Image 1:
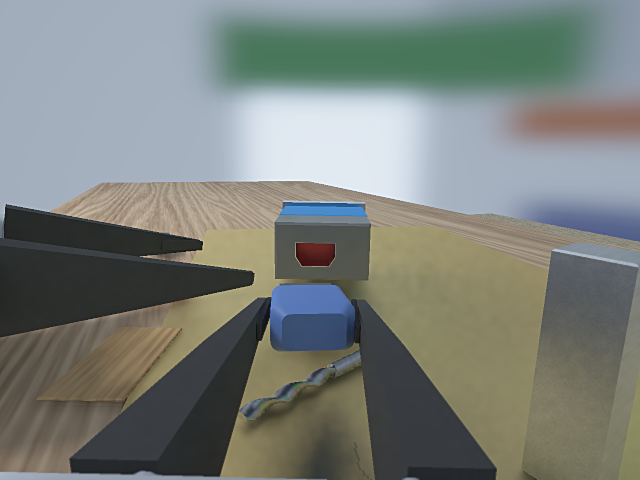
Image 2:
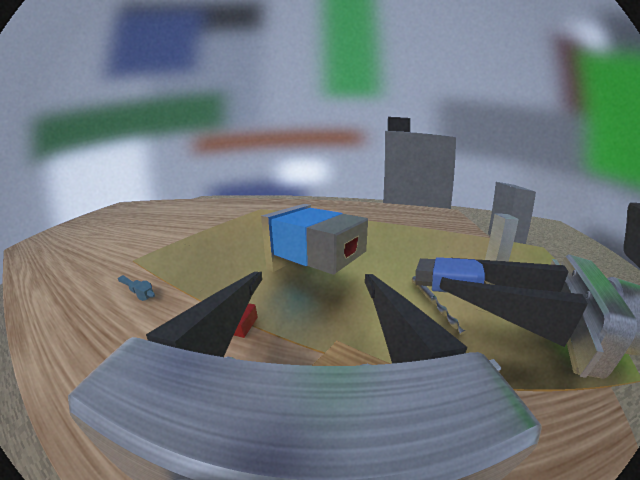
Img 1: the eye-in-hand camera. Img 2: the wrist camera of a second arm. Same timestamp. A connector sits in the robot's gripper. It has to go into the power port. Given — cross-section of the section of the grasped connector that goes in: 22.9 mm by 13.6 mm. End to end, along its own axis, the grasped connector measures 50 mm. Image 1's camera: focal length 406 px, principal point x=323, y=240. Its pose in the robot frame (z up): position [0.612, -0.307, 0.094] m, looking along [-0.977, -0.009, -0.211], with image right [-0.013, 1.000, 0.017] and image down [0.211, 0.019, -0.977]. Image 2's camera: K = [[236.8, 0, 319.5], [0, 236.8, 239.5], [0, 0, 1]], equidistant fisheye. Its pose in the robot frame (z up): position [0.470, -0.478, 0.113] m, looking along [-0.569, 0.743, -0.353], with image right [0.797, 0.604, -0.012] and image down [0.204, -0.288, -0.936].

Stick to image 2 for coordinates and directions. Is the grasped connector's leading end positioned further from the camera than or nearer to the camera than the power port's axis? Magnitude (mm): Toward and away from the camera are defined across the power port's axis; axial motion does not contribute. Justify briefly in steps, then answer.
Image 2: tip at x=417, y=272, power port at x=351, y=247
Image 1: tip at x=304, y=297, power port at x=315, y=254
Let g be the gap along the axis, d the offset away from image 2's camera, and s the offset downward in image 2
s ≈ 5.5 mm
In image 2 it looks 54.0 mm out along the axis: 0.89 g + 0.45 d - 0.01 s = 54.0
In image 1 it looks -2.2 mm across the axis (right is positive): 0.94 d - 0.34 s = -2.2
Solving: g = 60.9 mm, d = -0.4 mm
=> nearer, 0.4 mm
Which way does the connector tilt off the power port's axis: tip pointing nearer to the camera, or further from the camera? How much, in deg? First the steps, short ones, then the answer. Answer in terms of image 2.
If it were straight, the connector would be seen about 80° from end-on
It's seen about 83° from end-on
Its rear end leans 83 - 80 = 3° further from the camera, so its tip points nearer to the camera
=> nearer, 3°
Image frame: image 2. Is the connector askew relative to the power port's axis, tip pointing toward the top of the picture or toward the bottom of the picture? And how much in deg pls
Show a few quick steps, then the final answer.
Tip at x=417, y=272
50 mm back along its center line: x=481, y=276
If it were straight, that would be at x=480, y=288
The difference has a component of 11.8 px toward the top of the picture
At about 1.4 px/mm, that's 11.8 / 1.4 = 8.4 mm
Its rear end leans asin(8.4 / 50) = 10° that way, so its tip points toward the bottom of the picture
=> down, 10°
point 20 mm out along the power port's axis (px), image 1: x=314, y=263
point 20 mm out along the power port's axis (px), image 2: x=372, y=253
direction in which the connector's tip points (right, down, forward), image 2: [-0.86, -0.05, 0.52]
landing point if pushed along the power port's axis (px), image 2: x=349, y=253
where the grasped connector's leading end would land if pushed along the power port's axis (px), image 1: x=310, y=262
